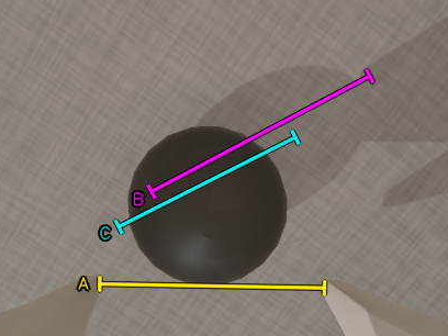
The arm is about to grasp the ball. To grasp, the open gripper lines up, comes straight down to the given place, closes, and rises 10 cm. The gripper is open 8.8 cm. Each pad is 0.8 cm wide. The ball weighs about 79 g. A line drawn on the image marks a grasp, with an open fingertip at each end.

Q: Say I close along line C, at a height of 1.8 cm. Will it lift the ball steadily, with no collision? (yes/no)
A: yes
